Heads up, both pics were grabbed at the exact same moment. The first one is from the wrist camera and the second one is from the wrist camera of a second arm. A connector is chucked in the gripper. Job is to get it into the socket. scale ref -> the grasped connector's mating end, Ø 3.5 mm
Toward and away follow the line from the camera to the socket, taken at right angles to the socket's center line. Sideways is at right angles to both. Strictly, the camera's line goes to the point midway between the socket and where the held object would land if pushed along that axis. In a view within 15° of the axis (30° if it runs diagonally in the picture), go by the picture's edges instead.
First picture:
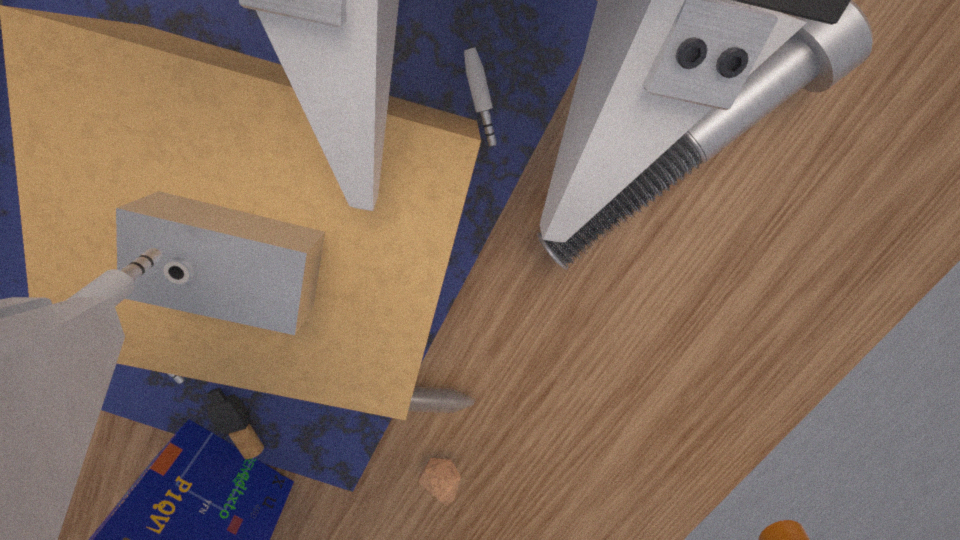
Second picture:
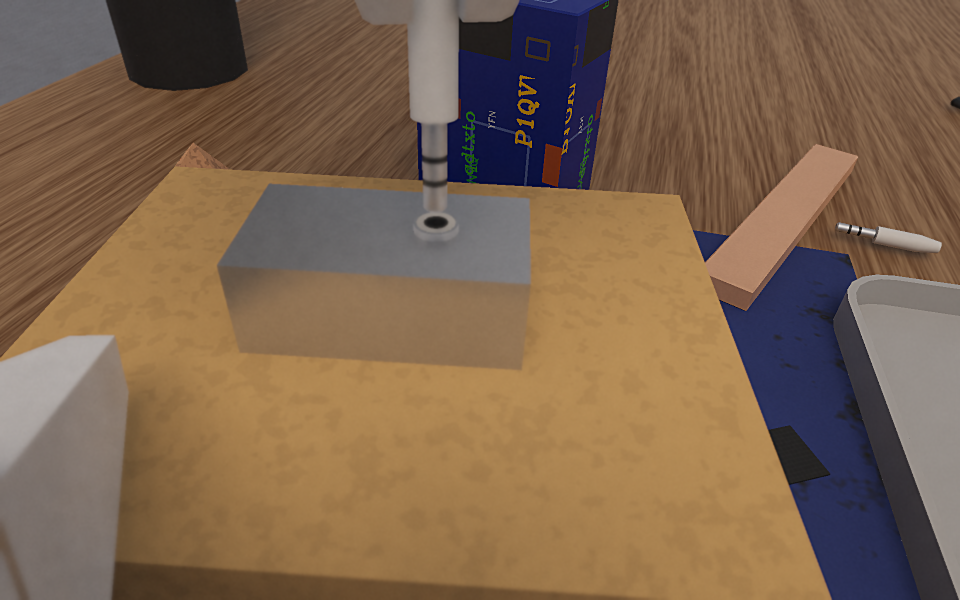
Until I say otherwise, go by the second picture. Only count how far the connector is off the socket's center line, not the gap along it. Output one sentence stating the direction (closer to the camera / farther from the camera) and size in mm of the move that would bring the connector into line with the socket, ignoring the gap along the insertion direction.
Move it 8.5 mm farther from the camera.
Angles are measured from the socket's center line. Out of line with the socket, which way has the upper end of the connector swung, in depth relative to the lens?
Away from the lens
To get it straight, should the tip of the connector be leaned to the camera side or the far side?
Lean it 6° to the far side.
